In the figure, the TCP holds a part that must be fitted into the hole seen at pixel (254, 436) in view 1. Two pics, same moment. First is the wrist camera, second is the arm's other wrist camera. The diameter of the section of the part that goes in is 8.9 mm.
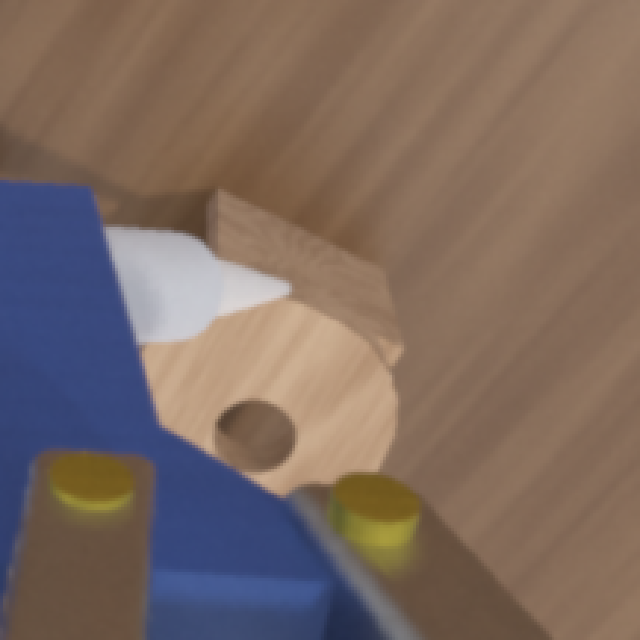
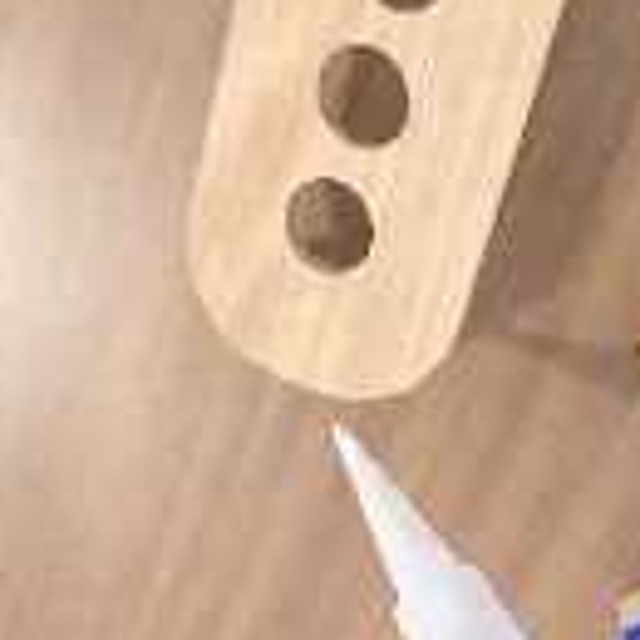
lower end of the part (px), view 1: (283, 288)
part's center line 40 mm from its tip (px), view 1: (163, 286)
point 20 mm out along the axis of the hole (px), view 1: (257, 510)
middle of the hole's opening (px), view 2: (329, 227)
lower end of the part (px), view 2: (339, 430)
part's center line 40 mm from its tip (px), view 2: (450, 616)
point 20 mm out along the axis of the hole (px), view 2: (308, 250)
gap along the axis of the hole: 4.7 mm
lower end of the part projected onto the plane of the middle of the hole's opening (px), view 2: (343, 421)
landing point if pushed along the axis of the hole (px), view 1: (282, 275)

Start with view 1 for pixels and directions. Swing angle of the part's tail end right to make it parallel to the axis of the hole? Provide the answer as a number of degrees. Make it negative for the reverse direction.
+18.8

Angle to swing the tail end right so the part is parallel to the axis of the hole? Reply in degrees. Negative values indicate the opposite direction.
+18.8

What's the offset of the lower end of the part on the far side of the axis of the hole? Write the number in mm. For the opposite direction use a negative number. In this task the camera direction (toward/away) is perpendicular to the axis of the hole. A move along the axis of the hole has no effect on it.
-23.1

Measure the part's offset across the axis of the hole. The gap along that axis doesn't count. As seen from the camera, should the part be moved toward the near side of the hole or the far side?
far

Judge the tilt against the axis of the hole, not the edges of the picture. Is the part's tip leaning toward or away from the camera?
It's leaning away from the camera.

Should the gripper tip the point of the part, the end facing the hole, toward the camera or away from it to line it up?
Toward the camera

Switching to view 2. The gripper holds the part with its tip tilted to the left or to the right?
The tip is tilted to the left.

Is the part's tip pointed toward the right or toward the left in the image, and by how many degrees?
Toward the left, 21.9°
